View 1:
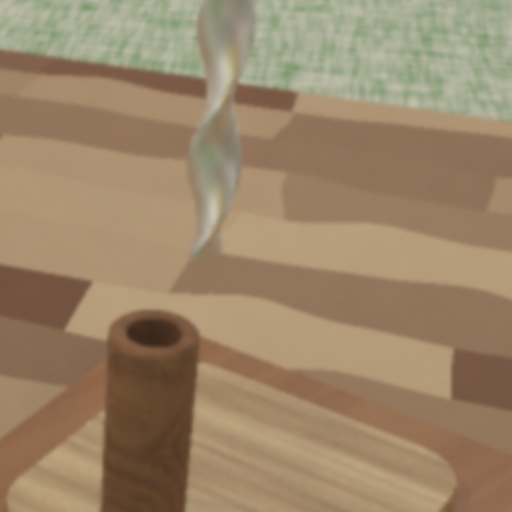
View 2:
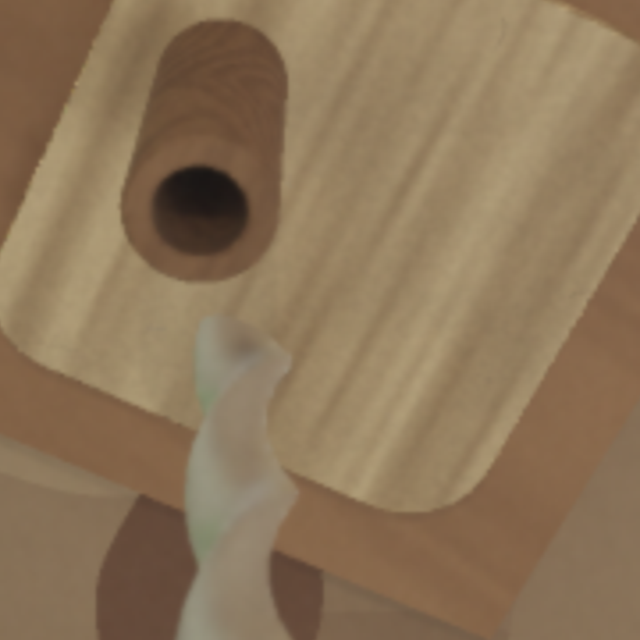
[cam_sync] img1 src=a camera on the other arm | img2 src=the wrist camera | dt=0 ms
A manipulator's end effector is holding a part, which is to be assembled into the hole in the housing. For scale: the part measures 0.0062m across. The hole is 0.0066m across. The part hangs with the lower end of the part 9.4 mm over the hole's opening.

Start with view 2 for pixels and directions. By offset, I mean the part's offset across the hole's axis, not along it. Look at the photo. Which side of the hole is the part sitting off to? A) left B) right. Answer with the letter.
B
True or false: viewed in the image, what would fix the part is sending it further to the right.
False
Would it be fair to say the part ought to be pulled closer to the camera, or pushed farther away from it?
pulled
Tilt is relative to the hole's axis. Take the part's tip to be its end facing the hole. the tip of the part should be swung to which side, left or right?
right
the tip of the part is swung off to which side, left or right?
left
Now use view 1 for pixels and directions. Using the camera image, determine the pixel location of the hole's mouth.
(154, 331)
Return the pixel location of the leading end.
(205, 251)
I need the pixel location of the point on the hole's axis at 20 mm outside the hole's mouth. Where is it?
(164, 174)
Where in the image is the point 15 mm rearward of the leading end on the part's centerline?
(216, 127)
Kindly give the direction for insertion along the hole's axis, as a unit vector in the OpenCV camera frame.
[-0.03, 0.83, 0.55]
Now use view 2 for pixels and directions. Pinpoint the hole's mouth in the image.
(199, 212)
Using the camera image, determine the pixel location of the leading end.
(243, 342)
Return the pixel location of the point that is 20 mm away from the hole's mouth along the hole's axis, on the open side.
(175, 347)
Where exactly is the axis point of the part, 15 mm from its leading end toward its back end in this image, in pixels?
(242, 463)
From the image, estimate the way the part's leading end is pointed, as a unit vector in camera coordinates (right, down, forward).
[-0.01, -0.36, 0.93]
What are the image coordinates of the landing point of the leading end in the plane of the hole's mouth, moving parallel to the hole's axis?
(249, 281)
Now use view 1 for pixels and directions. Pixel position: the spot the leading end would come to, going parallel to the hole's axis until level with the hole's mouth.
(199, 321)
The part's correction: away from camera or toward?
Toward the camera.
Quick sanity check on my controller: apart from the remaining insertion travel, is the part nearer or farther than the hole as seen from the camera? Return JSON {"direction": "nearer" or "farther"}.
{"direction": "farther"}
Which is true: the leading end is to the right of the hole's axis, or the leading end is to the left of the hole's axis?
right
